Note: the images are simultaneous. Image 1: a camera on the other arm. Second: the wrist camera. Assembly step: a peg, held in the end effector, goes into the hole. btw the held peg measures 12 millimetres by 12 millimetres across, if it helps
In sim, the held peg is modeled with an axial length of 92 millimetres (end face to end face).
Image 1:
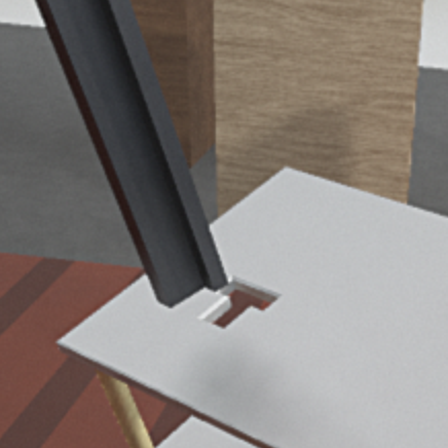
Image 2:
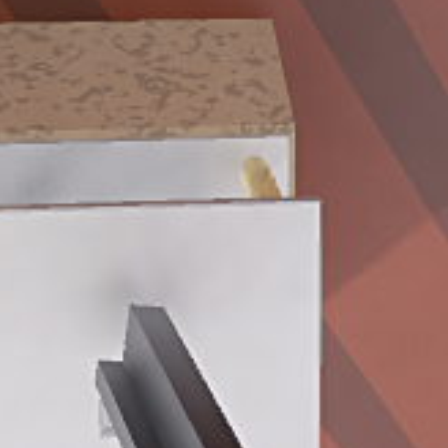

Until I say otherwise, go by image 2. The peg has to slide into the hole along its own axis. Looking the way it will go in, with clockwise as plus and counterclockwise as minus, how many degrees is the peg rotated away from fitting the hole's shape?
+9.0°
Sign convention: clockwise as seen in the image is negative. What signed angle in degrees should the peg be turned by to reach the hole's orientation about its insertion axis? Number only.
9.0
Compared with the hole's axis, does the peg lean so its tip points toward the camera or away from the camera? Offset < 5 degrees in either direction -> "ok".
ok
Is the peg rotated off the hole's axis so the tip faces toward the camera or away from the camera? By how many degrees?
Toward, 3.2 degrees
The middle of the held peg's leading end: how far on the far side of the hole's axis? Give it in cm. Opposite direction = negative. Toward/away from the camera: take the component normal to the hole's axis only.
-1.1
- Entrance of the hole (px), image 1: [234, 303]
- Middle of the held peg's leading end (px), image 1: [188, 290]
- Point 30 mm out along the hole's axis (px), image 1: [197, 177]
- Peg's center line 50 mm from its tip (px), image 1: [89, 30]
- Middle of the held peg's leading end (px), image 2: [141, 345]
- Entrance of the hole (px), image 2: [147, 390]
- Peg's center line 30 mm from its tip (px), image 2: [183, 430]
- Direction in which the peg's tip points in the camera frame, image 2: [-0.24, -0.45, 0.86]
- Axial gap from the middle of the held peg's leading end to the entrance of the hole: 1.1 cm
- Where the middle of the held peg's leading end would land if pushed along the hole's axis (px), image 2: [138, 321]
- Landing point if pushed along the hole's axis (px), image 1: [202, 334]
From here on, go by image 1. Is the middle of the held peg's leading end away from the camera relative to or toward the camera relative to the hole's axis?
Toward
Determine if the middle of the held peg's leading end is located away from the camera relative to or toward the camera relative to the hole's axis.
Toward
